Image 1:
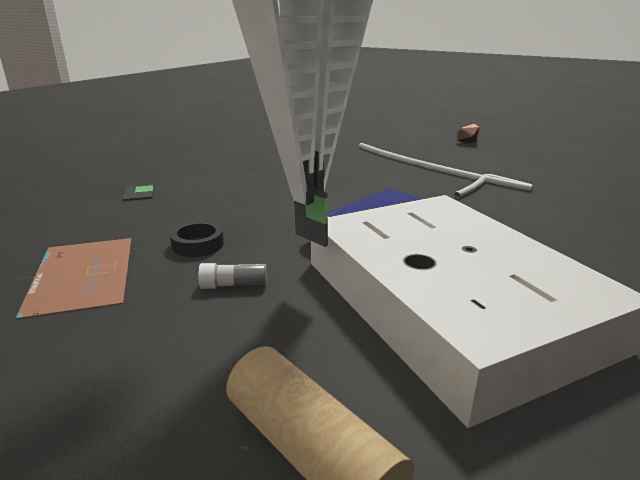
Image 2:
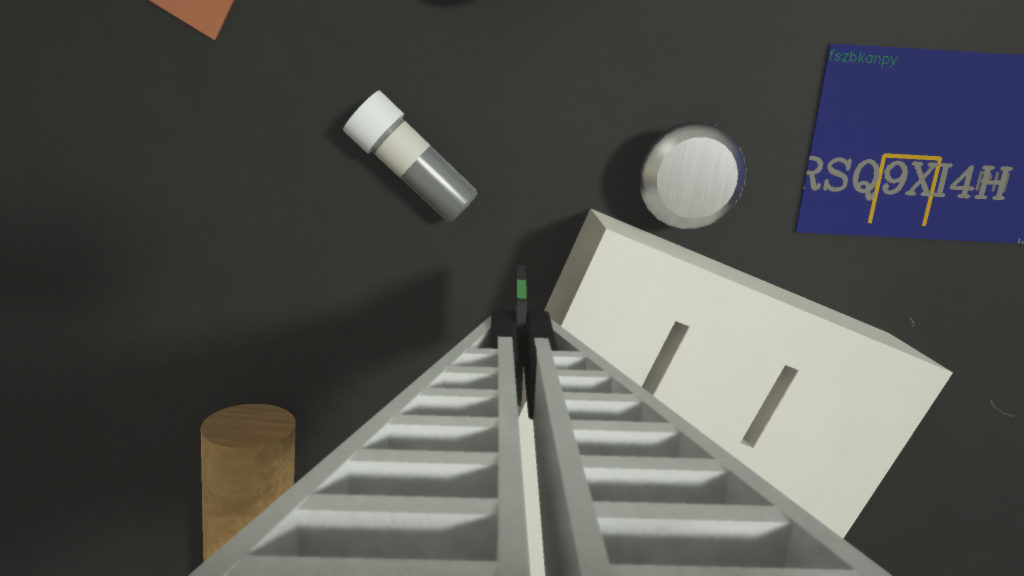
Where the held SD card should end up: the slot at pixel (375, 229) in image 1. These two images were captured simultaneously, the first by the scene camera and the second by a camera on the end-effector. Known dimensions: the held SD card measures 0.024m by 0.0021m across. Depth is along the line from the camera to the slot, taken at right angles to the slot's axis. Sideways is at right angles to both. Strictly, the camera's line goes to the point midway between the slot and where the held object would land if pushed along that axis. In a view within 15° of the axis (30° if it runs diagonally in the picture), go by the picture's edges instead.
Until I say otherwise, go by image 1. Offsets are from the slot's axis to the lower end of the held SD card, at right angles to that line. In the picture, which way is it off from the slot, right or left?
left

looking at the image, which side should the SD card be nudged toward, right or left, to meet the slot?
right

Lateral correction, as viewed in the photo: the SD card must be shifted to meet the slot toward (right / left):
Right

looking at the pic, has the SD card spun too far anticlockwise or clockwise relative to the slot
anticlockwise

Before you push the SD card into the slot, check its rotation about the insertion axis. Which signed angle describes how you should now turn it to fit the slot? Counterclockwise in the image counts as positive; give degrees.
-20°

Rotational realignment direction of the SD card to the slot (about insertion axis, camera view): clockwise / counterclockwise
clockwise

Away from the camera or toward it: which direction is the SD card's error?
Toward the camera.

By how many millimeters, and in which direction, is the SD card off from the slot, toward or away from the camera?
19.9 mm toward the camera

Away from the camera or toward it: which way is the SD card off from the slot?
toward
